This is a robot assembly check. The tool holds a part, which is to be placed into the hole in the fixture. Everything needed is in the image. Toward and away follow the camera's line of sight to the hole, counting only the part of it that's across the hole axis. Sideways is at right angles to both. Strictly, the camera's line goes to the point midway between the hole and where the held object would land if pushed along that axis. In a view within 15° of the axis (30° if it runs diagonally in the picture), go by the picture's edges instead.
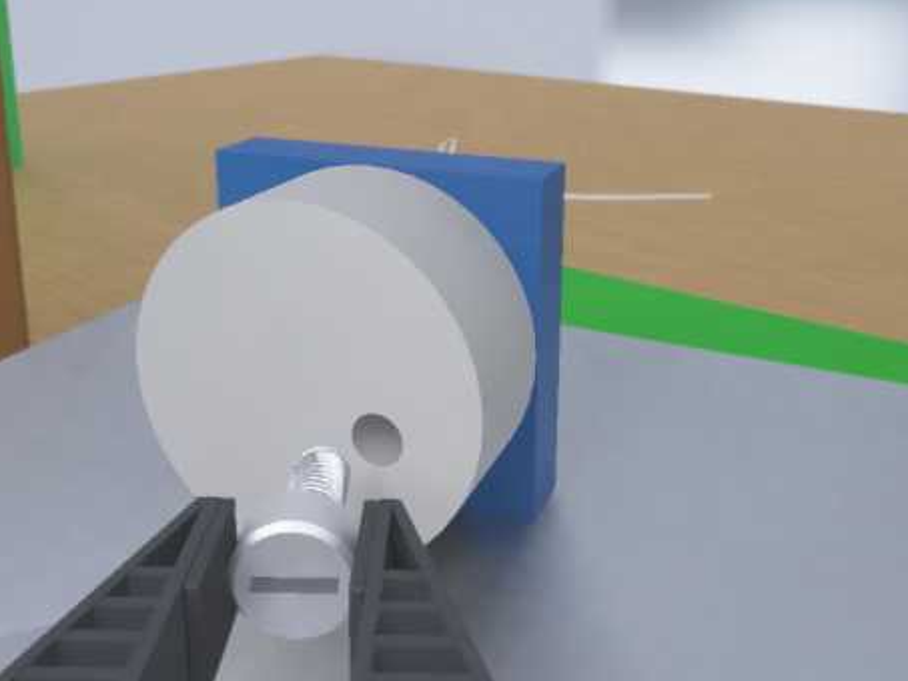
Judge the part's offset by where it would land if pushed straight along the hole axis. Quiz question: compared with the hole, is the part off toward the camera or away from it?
Away from it
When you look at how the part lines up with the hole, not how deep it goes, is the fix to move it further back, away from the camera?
No
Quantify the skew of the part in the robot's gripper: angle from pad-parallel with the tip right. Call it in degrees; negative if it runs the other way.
0.0
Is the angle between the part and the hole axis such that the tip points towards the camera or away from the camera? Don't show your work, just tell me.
away
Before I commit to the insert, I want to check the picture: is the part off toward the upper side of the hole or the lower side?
It's off toward the upper side in the picture.
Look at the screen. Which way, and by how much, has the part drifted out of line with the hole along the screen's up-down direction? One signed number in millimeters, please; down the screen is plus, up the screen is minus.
-2.7 mm
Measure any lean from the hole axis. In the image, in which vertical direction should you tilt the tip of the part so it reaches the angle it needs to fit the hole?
Down
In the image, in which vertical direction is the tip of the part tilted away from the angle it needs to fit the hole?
Up
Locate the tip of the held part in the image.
(323, 471)
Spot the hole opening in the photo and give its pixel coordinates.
(376, 440)
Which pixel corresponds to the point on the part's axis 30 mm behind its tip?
(296, 573)
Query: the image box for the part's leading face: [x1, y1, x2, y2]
[295, 446, 350, 496]
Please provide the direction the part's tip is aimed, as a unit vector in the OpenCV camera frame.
[0.02, -0.24, 0.97]
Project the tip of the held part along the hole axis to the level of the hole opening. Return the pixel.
(363, 432)
